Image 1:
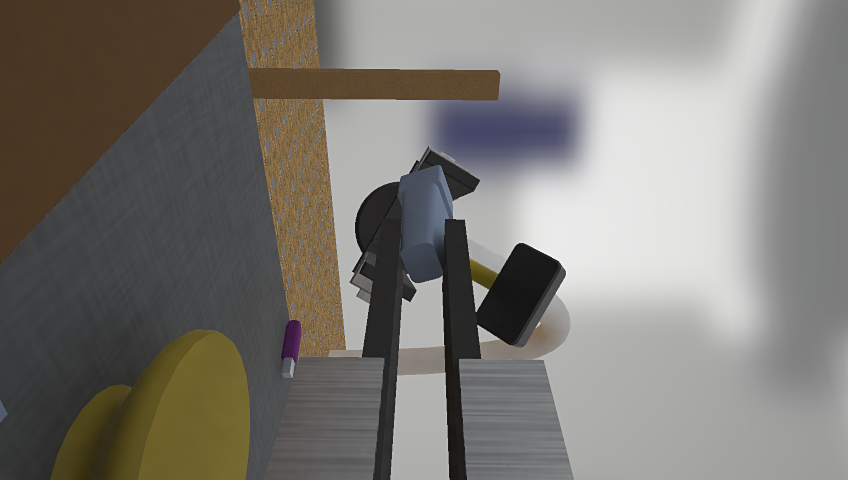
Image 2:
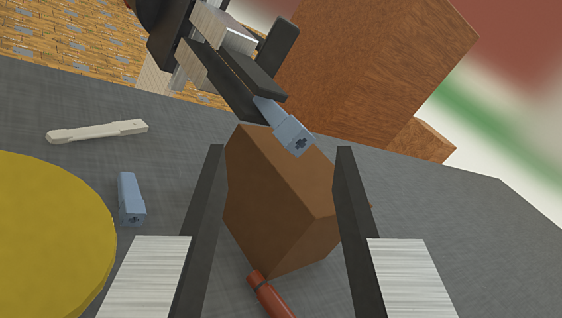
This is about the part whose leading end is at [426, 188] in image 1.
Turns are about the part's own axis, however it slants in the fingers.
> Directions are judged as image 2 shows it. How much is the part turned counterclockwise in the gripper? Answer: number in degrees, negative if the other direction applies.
-19.6
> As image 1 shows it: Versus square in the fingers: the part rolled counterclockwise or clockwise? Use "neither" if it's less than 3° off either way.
counterclockwise
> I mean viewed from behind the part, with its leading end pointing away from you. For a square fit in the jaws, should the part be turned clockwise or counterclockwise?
clockwise
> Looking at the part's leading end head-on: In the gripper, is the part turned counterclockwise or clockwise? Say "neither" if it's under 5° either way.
clockwise
